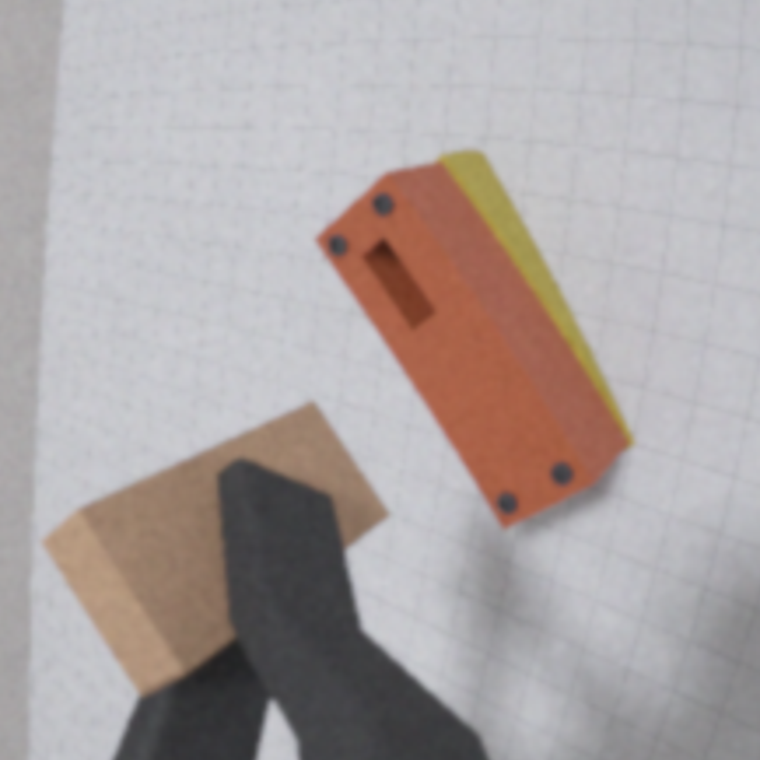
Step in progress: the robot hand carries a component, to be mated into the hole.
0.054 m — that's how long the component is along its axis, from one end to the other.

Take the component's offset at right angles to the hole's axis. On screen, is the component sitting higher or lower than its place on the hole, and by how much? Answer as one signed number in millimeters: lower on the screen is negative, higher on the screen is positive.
-25 mm
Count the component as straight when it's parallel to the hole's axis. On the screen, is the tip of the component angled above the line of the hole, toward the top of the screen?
No
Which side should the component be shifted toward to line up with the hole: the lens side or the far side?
the far side
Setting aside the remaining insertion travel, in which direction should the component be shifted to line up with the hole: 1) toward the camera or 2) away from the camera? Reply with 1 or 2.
2
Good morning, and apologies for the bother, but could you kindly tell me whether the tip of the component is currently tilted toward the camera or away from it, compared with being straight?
Away
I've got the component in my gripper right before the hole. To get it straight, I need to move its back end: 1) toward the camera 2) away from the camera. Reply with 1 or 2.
2
